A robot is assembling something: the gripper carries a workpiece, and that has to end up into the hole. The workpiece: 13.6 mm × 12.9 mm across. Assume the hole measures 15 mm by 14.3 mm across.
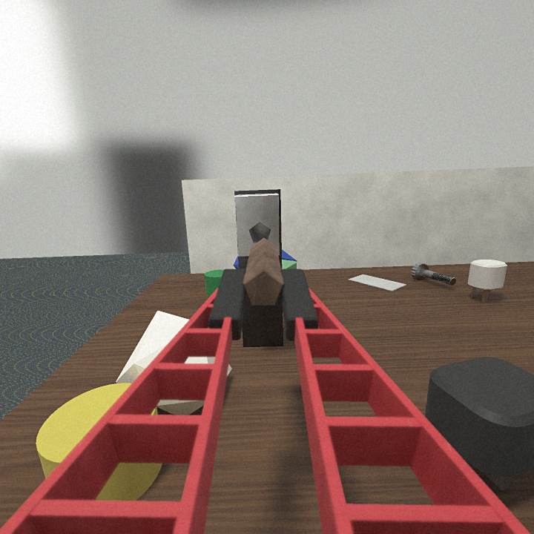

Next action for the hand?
Move the workpiece 2.8 mm left and 2.5 mm up in the image. Then guide it straight in.
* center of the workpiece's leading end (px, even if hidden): [263, 250]
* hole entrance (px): [259, 233]
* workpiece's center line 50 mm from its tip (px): [263, 278]
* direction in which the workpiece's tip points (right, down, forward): [0.02, -0.26, 0.96]
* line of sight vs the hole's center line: 9 degrees
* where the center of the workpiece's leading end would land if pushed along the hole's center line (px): [264, 237]
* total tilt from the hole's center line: 0 degrees
